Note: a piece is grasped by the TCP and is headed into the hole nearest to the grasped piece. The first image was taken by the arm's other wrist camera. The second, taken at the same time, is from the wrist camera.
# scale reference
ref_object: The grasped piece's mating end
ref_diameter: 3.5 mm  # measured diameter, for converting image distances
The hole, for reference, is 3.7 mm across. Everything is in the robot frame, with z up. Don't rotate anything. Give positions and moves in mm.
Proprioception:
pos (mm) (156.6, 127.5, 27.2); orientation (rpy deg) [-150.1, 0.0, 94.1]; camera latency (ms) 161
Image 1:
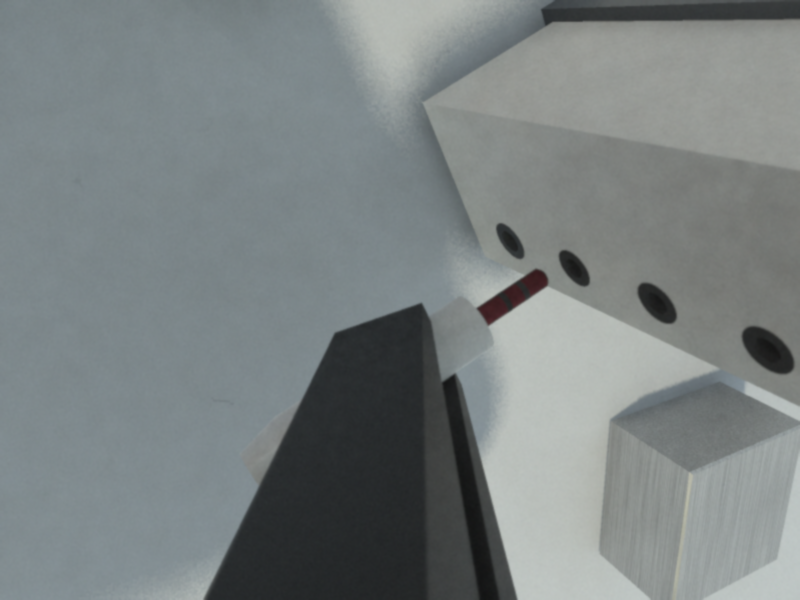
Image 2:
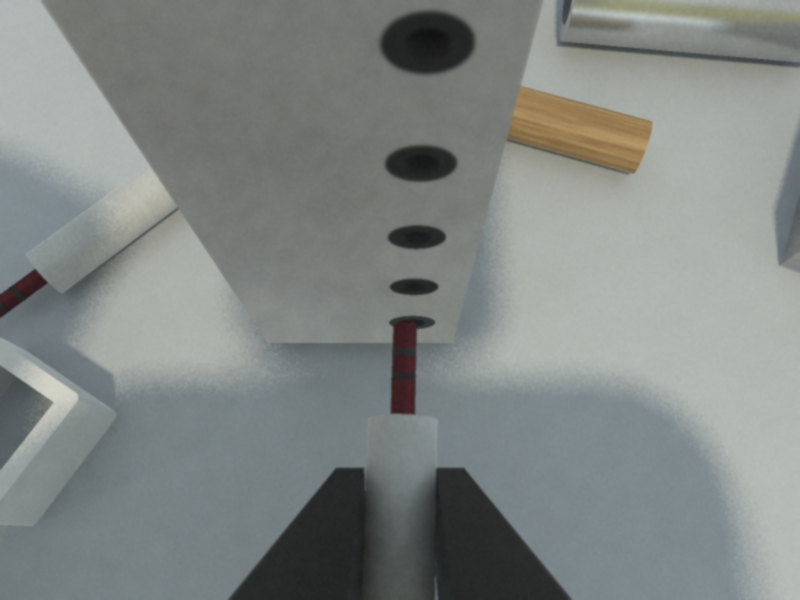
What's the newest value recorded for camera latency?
161 ms
